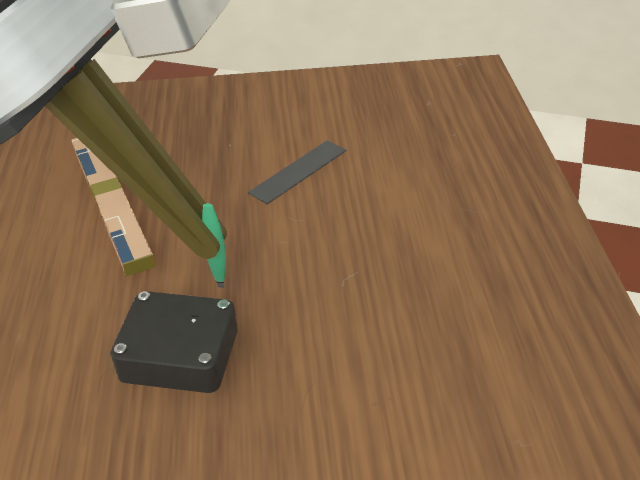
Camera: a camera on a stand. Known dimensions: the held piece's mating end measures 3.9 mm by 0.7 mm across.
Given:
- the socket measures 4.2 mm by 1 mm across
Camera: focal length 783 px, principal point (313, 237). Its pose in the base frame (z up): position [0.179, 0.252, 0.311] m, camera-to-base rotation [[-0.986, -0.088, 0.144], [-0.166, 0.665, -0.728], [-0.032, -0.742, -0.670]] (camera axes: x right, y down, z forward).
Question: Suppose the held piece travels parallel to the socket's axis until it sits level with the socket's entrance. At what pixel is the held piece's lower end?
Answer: (221, 287)

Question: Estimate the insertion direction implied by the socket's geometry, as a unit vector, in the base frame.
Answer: [0.00, 0.00, -1.00]

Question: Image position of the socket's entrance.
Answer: (195, 315)

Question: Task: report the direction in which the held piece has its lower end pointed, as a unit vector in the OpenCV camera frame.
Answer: [0.03, 0.71, 0.70]

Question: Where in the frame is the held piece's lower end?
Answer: (221, 287)

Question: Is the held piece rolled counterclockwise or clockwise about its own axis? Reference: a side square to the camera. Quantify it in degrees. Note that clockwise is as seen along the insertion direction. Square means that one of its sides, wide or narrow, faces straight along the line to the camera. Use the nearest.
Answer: Hard to tell from this view: probably between 38 deg clockwise and 5 deg counterclockwise. A closer look or another angle would help.

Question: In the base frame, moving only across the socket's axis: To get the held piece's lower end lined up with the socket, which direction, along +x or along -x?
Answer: +x

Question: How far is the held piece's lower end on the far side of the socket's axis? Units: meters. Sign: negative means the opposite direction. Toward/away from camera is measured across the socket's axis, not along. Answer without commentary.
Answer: 0.0172

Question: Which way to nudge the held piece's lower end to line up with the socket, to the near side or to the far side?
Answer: Near side

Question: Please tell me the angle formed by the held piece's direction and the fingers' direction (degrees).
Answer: 36

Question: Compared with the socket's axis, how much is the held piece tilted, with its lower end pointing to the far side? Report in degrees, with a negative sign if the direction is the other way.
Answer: 2

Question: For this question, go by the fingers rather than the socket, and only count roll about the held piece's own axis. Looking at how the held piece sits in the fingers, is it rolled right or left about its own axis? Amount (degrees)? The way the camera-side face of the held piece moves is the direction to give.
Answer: Can't tell exactly from this view: probably between 11 deg left and 31 deg right. I'd look again from closer, or from another side.

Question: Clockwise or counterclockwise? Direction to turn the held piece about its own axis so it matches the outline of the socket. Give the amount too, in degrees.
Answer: Hard to tell from this view: probably between 37 deg clockwise and 6 deg counterclockwise. I'd look again from closer, or from another side.

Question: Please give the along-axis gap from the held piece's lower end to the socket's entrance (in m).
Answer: 0.0002

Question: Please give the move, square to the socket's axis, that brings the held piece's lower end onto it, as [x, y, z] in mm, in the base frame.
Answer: [8.0, 21.9, 0.0]

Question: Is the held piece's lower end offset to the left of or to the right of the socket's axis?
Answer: Right

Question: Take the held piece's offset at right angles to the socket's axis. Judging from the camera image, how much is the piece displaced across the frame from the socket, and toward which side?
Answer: 15.8 mm toward the right

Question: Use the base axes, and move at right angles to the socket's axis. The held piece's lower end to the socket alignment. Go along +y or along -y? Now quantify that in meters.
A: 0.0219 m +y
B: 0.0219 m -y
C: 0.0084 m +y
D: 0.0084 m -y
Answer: A

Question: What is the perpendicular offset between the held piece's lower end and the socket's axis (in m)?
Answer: 0.0233
